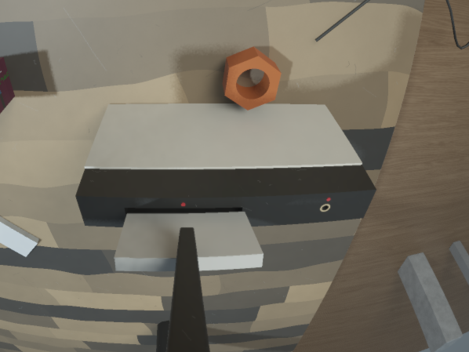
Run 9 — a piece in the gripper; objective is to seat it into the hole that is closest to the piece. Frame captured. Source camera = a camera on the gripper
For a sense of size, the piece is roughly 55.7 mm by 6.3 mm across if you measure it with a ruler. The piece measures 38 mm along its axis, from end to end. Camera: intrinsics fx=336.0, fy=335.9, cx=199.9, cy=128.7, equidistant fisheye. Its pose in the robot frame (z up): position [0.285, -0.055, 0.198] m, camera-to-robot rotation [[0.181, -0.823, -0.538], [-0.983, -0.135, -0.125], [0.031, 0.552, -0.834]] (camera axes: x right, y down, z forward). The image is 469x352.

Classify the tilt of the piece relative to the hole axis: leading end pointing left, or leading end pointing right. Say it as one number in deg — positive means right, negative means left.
-1.7
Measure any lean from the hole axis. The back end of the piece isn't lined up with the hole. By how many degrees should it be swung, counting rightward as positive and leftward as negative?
-1.7°
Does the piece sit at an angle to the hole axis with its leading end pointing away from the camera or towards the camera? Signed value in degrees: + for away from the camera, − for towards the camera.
21.8
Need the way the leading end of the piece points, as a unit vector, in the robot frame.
[-0.37, -0.03, -0.93]
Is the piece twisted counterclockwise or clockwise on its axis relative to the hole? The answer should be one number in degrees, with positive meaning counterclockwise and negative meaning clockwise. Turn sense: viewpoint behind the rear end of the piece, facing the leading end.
-0.6
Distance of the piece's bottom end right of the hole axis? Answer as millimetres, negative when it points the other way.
1.3
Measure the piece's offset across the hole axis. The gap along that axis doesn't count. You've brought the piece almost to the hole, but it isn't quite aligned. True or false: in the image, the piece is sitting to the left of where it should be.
False
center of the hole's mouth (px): [183, 213]
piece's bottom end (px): [186, 219]
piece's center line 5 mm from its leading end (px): [186, 224]
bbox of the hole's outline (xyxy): [124, 207, 242, 217]
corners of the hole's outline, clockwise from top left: [124, 207], [242, 207], [241, 217], [126, 217]
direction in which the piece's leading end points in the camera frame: [-0.07, -0.20, 0.98]
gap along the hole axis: 3.7 mm
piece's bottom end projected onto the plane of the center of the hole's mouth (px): [186, 213]
